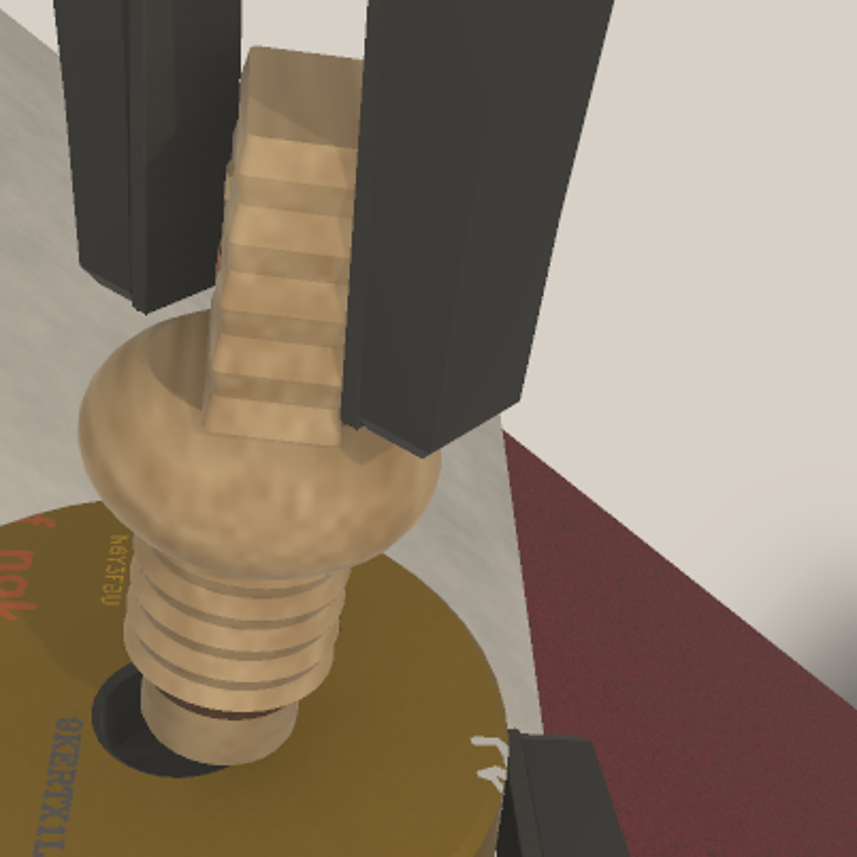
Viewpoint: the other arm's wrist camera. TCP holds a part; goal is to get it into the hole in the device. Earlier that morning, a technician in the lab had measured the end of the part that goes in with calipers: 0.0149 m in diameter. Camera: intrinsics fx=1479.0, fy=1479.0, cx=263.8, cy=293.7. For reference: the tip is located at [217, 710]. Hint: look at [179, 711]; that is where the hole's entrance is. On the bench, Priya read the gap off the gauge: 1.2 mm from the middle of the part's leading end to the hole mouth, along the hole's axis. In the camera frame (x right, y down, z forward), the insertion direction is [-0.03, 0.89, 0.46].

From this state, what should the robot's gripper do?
Tilt the part's tail end 5.8 degrees left, pivoting on its tip. Move the part 3.6 mm left and 1.2 mm away from the camera. Then push it straight in.
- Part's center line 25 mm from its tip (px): [251, 491]
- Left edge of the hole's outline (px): [100, 711]
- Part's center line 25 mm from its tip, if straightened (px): [222, 493]
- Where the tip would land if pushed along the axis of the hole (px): [217, 720]
